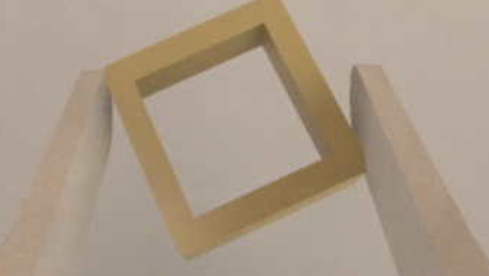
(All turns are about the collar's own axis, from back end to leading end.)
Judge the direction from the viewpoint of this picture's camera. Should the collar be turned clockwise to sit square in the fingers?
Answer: Yes
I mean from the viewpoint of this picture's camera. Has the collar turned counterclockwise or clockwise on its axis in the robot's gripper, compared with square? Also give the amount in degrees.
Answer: Counterclockwise, 24°
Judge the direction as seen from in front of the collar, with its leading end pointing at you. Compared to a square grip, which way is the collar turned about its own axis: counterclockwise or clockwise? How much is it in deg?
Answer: Clockwise, 24°
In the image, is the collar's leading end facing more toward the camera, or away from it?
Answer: Away
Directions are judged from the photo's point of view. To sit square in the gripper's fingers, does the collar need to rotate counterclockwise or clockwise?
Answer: Clockwise
